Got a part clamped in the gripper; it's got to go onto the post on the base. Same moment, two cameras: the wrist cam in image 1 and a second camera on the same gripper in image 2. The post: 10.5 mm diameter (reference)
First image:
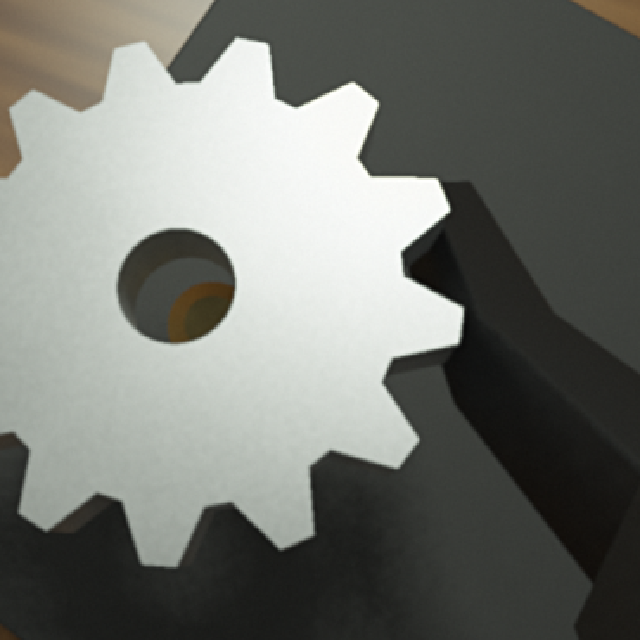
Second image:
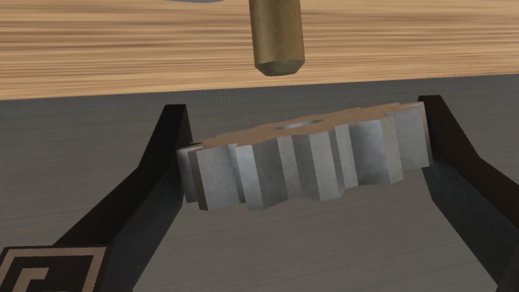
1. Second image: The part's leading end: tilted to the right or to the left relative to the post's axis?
left
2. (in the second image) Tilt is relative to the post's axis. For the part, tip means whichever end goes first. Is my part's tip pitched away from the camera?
No.
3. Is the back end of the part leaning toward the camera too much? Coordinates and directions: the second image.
No
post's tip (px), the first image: (212, 323)
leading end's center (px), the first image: (189, 310)
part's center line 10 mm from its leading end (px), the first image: (176, 287)
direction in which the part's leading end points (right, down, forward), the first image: [0.20, 0.24, 0.95]
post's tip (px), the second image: (280, 74)
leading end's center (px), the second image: (297, 124)
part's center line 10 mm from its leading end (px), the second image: (306, 171)
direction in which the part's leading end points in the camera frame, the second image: [-0.19, -0.98, -0.11]
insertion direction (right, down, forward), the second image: [-0.09, -1.00, -0.03]
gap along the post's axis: 10.8 mm
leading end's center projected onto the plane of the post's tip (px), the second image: (292, 72)
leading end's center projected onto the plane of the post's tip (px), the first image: (190, 324)
